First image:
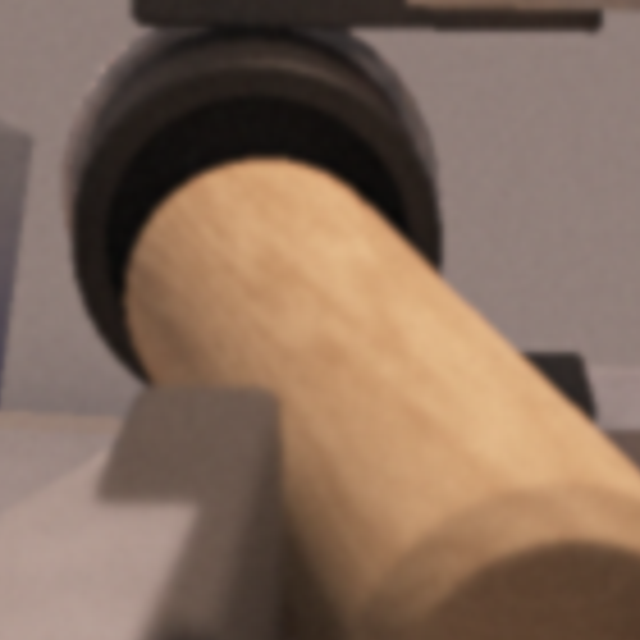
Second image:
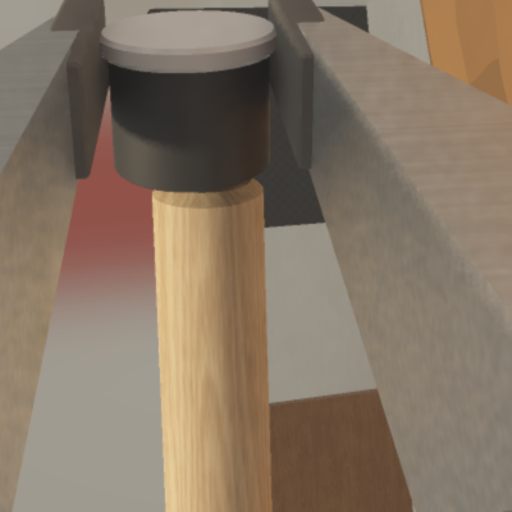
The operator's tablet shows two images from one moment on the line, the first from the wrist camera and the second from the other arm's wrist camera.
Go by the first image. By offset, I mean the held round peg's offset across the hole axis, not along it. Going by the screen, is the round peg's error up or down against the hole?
The error is down on the screen.
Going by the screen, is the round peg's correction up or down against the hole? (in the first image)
The correction is up on the screen.
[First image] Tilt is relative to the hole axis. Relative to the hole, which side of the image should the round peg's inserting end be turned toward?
Right
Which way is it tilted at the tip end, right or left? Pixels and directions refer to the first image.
left
